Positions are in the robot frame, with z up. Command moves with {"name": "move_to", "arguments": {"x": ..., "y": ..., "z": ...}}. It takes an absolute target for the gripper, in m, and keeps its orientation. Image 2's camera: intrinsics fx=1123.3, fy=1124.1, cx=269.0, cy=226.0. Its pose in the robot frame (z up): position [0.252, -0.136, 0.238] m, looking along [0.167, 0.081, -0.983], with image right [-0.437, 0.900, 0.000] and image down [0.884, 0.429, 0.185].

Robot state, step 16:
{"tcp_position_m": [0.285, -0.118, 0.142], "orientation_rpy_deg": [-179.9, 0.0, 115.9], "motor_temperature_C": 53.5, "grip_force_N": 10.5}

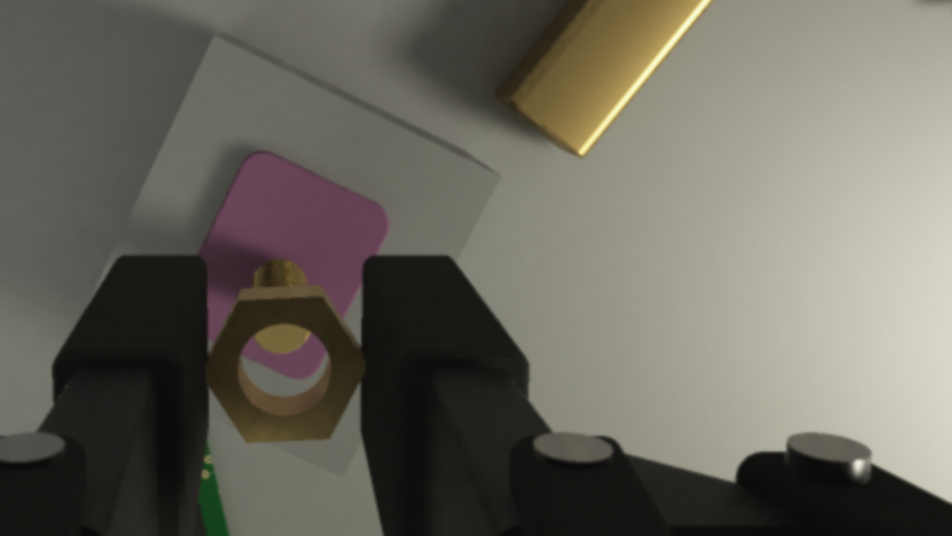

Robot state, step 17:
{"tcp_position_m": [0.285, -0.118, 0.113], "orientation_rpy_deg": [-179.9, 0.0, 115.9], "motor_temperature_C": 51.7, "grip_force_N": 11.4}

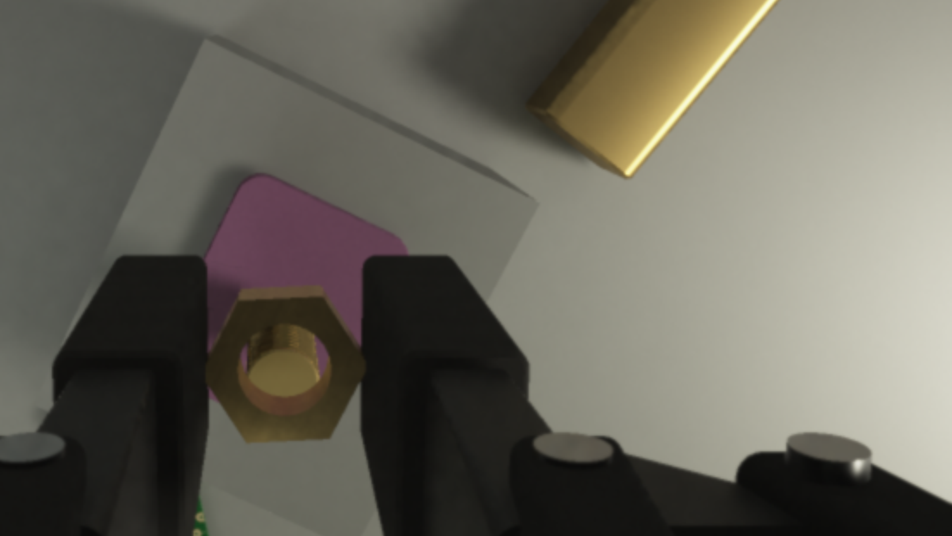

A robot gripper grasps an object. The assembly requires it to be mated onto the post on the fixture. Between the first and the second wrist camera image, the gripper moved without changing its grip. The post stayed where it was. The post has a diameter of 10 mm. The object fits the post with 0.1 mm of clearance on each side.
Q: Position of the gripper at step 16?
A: [0.285, -0.118, 0.142]
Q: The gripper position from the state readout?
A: [0.285, -0.118, 0.113]
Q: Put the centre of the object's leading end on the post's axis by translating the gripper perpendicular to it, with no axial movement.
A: {"name": "move_to", "arguments": {"x": 0.292, "y": -0.115, "z": 0.113}}
